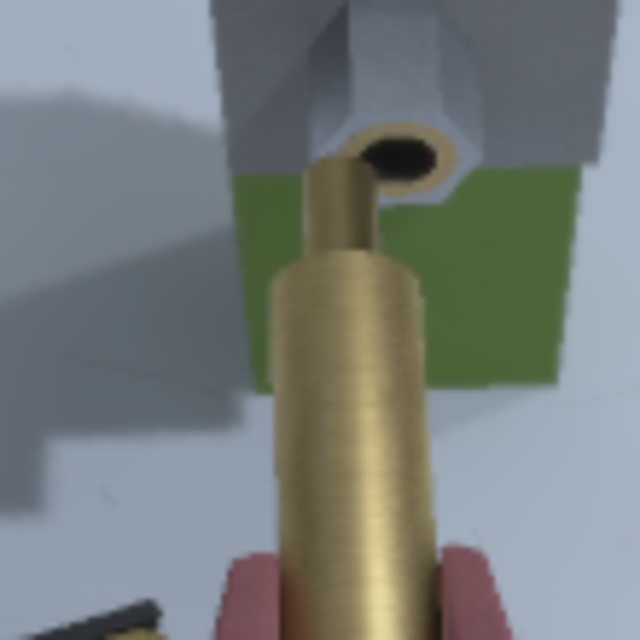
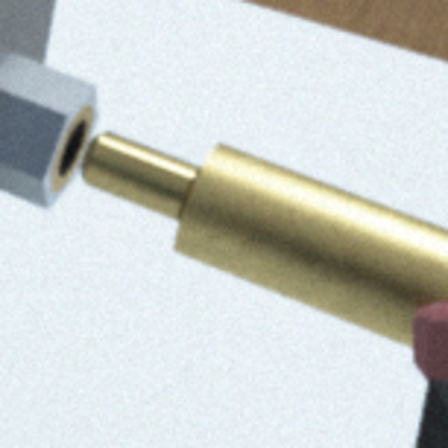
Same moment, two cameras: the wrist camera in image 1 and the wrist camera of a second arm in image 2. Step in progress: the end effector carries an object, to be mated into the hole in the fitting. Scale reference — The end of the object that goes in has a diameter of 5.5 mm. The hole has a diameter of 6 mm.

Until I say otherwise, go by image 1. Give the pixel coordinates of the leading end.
(338, 169)

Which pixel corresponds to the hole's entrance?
(397, 160)

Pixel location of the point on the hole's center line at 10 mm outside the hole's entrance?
(403, 269)

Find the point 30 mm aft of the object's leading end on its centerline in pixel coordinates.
(356, 527)

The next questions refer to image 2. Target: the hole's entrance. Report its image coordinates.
(72, 148)

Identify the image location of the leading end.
(89, 155)

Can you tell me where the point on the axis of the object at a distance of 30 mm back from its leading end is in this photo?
(399, 277)

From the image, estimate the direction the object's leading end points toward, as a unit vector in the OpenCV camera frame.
[-0.87, -0.40, 0.28]

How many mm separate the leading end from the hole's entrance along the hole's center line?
3.2 mm

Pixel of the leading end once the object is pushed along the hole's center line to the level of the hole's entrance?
(58, 142)

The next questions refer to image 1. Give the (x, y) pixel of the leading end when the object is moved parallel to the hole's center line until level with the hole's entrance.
(337, 134)

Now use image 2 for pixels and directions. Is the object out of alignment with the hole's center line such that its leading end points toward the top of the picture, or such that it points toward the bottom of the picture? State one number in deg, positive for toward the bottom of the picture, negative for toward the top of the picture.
0

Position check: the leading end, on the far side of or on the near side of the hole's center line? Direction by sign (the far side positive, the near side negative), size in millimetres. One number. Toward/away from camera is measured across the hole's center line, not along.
-5.6

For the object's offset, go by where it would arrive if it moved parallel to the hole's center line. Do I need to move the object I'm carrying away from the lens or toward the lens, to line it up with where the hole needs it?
I need to move it away from the lens.

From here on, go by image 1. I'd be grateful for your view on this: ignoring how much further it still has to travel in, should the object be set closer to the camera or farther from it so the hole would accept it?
farther

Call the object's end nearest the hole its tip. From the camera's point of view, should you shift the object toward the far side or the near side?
The far side
